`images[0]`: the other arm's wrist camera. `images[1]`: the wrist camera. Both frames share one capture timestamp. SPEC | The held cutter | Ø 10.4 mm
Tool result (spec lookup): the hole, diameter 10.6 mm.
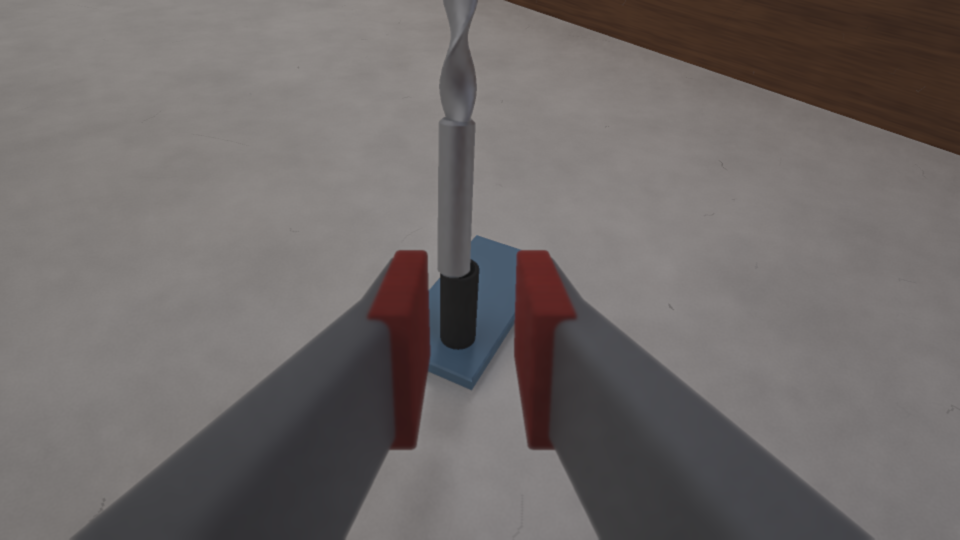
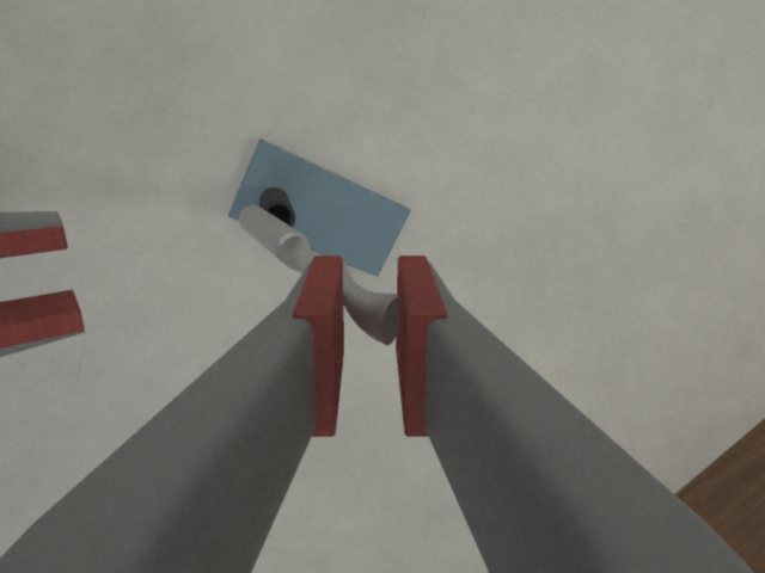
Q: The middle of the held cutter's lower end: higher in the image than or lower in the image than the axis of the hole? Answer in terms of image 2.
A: higher
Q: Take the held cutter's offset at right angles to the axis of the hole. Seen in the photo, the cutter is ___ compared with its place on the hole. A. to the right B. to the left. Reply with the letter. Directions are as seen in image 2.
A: B
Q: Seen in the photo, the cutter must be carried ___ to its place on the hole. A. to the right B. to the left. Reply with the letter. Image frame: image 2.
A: A
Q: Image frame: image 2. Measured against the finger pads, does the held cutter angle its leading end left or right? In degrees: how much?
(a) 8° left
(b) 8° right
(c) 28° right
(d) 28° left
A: d
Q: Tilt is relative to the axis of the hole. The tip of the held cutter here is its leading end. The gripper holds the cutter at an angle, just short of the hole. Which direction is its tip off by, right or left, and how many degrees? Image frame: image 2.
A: Left, 15 degrees
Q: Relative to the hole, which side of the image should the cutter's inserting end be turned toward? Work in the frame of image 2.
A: Right
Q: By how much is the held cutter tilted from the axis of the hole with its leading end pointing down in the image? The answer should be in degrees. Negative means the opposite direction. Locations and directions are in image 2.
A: 0
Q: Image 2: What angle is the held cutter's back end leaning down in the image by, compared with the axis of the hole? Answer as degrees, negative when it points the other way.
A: 0
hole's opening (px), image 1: (459, 268)
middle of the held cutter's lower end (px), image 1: (453, 271)
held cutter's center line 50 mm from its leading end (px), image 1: (457, 109)
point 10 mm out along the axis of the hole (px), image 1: (460, 244)
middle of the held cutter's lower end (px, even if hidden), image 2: (251, 218)
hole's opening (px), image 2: (278, 217)
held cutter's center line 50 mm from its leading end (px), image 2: (297, 251)
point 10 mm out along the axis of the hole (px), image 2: (280, 223)
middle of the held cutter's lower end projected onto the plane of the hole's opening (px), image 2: (251, 214)
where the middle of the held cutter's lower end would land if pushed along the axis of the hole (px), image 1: (453, 287)
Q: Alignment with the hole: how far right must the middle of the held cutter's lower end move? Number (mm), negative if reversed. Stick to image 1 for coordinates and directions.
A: 2
